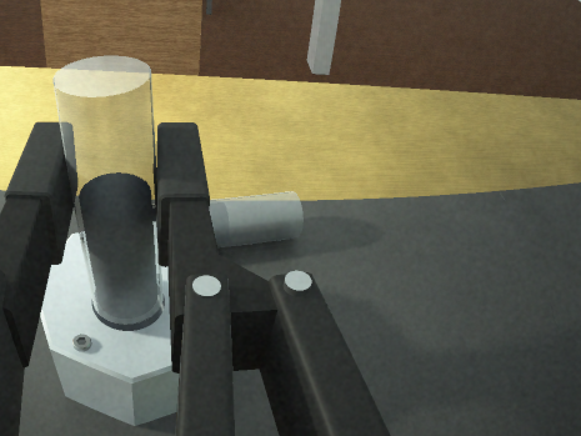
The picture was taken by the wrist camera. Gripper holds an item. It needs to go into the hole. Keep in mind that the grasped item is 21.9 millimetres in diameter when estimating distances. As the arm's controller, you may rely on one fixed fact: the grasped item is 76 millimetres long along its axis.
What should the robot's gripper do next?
Tilt the item's back end 3° right and 3° to the near side, pivoting on its bottom. Then push it straight in.
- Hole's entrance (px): (128, 301)
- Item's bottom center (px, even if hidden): (128, 298)
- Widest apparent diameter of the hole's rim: 73 px
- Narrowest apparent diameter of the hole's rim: 57 px
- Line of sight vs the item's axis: 39°
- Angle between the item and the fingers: 89°
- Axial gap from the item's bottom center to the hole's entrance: 0.20 cm
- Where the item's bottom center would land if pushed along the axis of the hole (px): (128, 302)
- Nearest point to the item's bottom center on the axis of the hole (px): (128, 297)
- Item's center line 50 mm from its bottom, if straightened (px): (121, 176)
